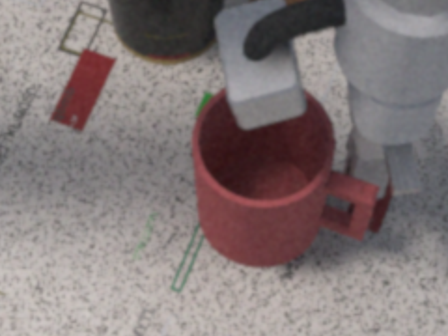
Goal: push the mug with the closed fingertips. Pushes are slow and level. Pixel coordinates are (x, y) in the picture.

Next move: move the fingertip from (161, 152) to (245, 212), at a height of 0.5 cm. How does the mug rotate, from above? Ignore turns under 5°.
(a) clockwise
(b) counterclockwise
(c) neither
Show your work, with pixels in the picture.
In the picture, it goes mostly right.
The center of mass is at (271, 187). Projected to the push's height, it's at (269, 210).
The push's line passes below the center of mass.
Pushing right, below the center of mass, turns it counterclockwise.
Answer: b
